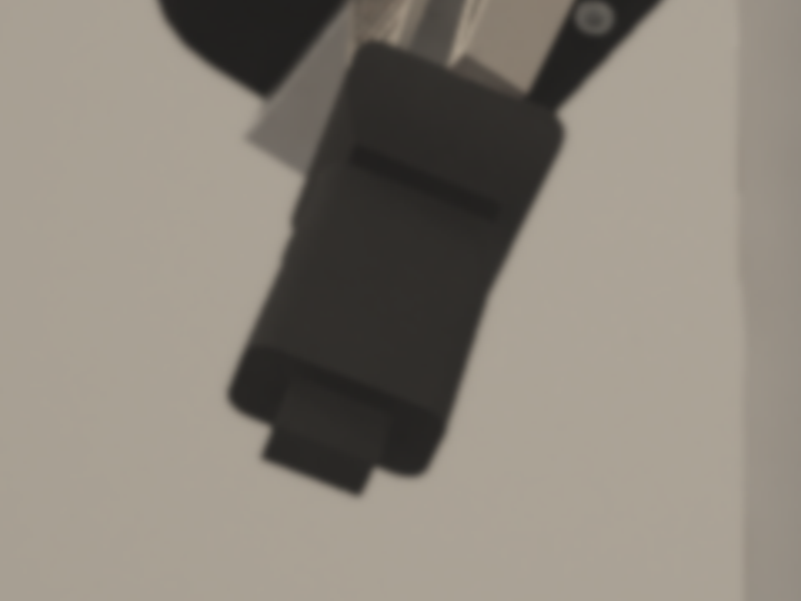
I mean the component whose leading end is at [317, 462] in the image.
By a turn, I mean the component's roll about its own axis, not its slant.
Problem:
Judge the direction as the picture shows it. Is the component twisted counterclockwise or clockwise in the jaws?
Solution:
Counterclockwise
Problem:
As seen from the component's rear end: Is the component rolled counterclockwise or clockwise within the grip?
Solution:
Clockwise
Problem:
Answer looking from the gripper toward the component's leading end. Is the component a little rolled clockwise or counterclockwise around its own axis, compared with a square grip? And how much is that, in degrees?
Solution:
14° clockwise
